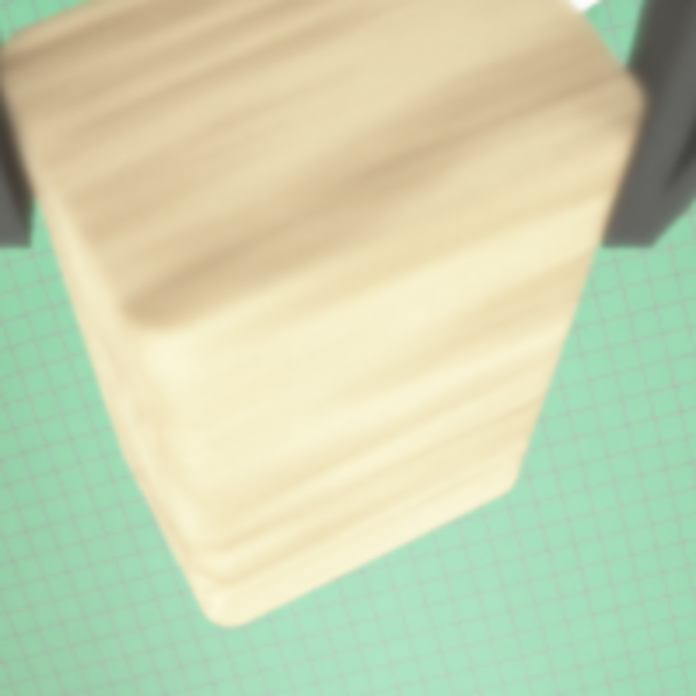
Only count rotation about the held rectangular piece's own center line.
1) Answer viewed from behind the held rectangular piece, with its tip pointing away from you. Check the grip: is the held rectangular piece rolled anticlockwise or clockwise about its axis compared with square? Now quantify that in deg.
27 degrees anticlockwise
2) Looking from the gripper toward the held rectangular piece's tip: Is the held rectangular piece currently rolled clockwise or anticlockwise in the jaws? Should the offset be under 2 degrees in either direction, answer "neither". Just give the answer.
anticlockwise
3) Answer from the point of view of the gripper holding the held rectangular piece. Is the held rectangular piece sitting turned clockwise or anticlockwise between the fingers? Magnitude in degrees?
27 degrees anticlockwise
